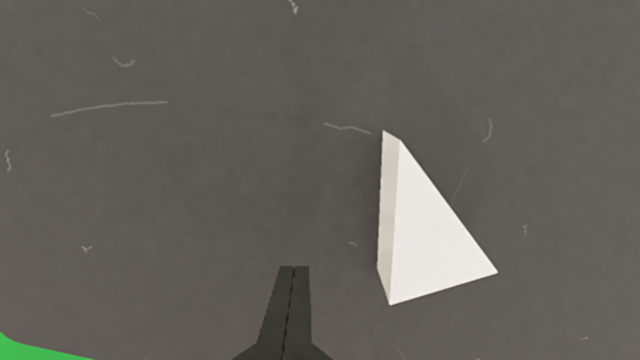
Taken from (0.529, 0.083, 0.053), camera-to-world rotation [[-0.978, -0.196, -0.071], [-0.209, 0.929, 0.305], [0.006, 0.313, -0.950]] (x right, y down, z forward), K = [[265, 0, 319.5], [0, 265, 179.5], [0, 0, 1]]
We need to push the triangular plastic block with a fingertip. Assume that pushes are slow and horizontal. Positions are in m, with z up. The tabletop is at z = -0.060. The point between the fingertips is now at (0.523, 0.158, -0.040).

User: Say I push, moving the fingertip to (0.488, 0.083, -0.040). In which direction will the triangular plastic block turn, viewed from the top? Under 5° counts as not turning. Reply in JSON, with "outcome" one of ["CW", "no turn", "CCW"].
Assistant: {"outcome": "CW"}
